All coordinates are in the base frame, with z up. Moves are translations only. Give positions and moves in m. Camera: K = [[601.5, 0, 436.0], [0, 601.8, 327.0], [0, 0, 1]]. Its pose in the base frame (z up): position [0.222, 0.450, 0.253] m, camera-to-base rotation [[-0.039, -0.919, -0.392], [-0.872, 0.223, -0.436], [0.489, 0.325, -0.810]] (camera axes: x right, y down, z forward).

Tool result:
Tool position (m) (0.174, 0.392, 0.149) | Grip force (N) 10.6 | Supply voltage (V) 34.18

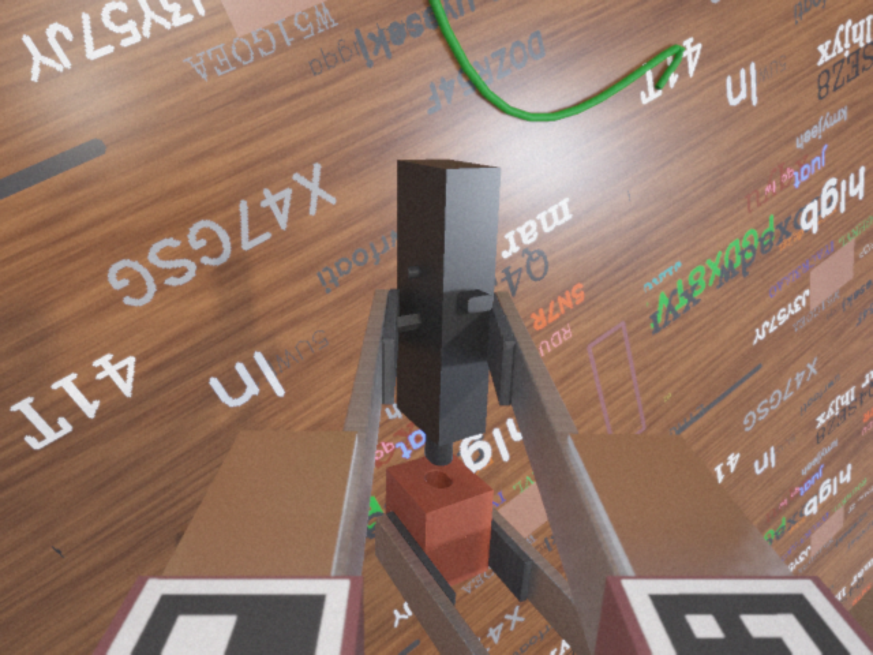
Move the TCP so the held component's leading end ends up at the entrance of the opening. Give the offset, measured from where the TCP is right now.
(-0.011, -0.003, -0.006)
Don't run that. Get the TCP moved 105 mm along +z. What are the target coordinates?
(0.174, 0.392, 0.254)
